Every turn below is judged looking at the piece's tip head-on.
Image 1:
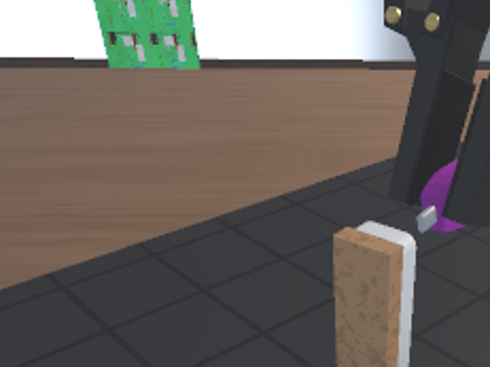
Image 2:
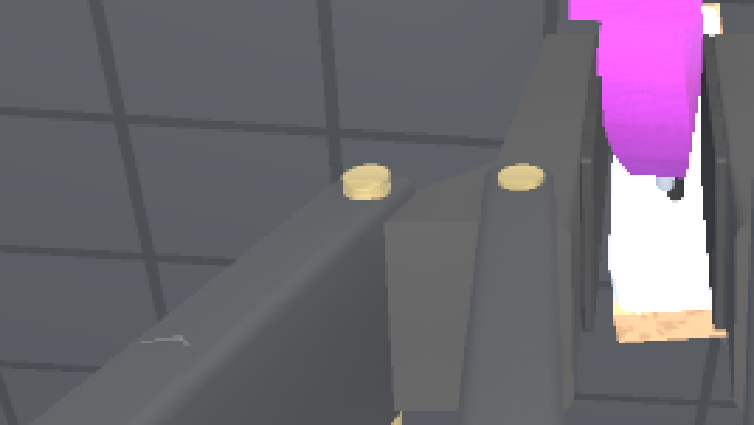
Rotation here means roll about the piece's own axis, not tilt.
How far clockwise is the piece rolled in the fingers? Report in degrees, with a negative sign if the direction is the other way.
-8

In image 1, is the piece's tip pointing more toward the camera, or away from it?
Toward
